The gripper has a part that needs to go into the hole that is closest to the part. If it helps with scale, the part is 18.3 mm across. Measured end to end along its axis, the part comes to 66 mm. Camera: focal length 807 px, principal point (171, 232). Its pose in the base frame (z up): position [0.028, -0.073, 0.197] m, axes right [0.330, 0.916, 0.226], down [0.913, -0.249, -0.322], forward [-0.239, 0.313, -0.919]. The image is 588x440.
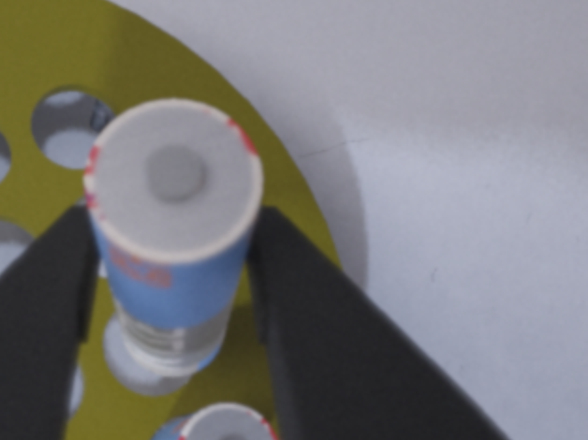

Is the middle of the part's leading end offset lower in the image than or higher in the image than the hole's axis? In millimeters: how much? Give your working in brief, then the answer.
Leading end at (173, 325), hole at (153, 344)
Gap along the axis ≈ 17.4 mm
Pushed straight in, it lands at (153, 344)
Its miss has a component of 0.2 px up in the image
Scale that way ≈ 5.01 px/mm
Offset = 0.2 / 5.01 = 0.0 mm
So: 0.0 mm
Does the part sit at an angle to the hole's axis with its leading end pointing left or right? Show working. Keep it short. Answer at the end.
Leading end at (173, 325)
50 mm back along its center line: (173, 227)
If it were straight, that would be at (267, 236)
The difference has a component of 90.8 px left
At about 8.01 px/mm, that's 90.8 / 8.01 = 11.3 mm
Its back end leans asin(11.3 / 50) = 13° that way, so its leading end points right
So: right
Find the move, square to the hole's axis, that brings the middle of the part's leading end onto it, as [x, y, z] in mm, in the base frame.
[0.0, 0.0, 0.0]
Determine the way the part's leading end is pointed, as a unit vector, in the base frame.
[0.09, 0.21, -0.97]
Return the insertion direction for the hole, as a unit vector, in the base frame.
[0.00, 0.00, -1.00]
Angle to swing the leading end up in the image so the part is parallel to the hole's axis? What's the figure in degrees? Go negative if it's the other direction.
1
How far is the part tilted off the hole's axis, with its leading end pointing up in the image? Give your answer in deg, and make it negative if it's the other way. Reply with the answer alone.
-1
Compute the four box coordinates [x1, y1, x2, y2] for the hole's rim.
[103, 296, 201, 395]
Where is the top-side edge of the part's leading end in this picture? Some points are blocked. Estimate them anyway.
(173, 276)
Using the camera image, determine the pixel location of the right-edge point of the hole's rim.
(201, 347)
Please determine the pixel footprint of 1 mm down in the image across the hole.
5.0
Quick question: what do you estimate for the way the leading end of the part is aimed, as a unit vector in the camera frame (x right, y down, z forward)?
[0.00, 0.34, 0.94]
